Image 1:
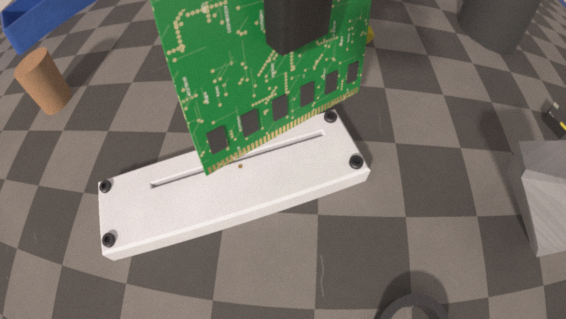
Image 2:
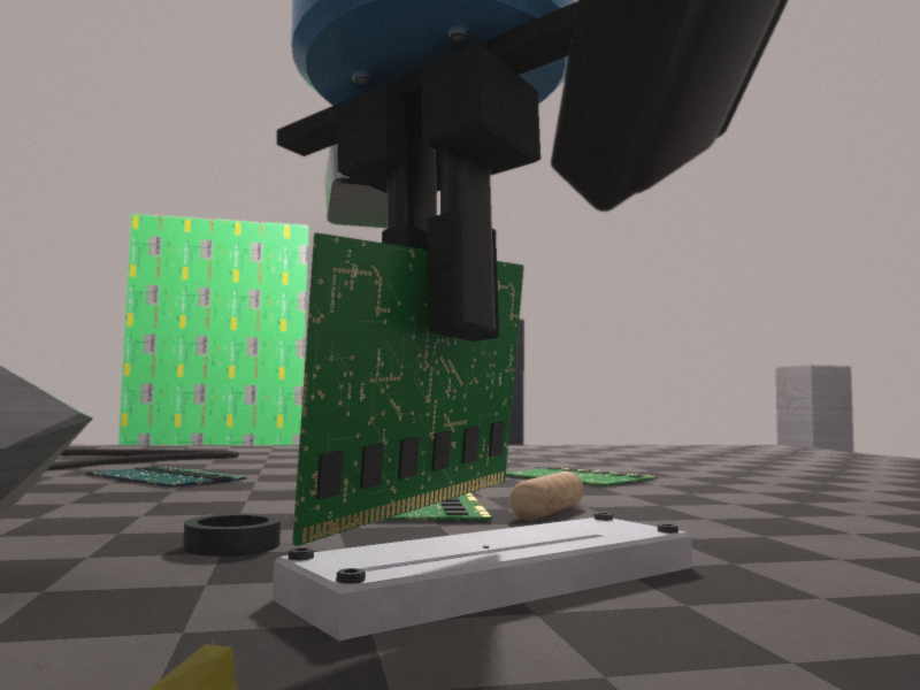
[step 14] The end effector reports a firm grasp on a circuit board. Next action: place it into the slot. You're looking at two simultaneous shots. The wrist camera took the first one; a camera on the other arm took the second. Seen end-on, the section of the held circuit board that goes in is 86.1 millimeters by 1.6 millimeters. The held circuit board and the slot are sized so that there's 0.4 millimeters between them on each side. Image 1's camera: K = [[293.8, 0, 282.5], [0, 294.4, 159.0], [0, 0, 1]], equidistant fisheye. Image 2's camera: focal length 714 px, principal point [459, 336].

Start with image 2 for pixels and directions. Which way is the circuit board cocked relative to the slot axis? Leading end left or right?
Left
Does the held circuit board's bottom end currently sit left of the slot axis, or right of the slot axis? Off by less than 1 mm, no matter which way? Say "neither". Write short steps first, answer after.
Leading end at [417, 508], slot at [496, 550]
Gap along the axis ≈ 13.9 mm
Pushed straight in, it lands at [416, 560]
Its miss has a component of 79.5 px left
Scale that way ≈ 3.57 px/mm
Offset = 79.5 / 3.57 = 22.3 mm
So: Left
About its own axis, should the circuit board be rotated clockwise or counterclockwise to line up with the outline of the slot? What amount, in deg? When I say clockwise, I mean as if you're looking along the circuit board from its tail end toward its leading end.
Clockwise, 18°
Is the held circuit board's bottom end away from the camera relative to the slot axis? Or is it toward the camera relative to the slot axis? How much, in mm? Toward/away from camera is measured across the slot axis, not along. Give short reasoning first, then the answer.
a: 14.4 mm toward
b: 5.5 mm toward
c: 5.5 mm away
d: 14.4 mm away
Image 2: leading end at [417, 508], slot at [496, 550]
Image 1: leading end at [292, 126], slot at [237, 158]
Let g be the gap along the axis, d the offset away from image 2's camera, and s the offset to the right in image 2
s ≈ -22.2 mm
In image 2 it looks 10.5 mm out along the axis: 0.98 g + 0.2 d + 0.01 s = 10.5
In image 1 it looks 7.1 mm out along the axis: 0.55 g - 0.69 d + 0.47 s = 7.1
Solving: g = 13.9 mm, d = -14.4 mm
So: a
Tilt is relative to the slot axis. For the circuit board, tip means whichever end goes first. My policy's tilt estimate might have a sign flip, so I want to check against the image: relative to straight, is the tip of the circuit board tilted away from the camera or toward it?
The tip is tilted away from the camera.
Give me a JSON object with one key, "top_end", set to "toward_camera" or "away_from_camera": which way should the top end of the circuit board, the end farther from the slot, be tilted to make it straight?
{"top_end": "away_from_camera"}
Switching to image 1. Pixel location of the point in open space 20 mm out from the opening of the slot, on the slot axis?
[230, 132]
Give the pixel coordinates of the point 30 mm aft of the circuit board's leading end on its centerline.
[291, 67]
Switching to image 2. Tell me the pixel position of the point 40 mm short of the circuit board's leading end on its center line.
[429, 362]
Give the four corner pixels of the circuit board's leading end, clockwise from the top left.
[299, 542], [497, 482], [501, 483], [304, 544]
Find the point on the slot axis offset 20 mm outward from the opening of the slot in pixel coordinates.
[497, 480]
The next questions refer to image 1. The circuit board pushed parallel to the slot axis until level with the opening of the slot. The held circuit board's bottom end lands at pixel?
[291, 144]
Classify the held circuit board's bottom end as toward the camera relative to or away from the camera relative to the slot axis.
Away
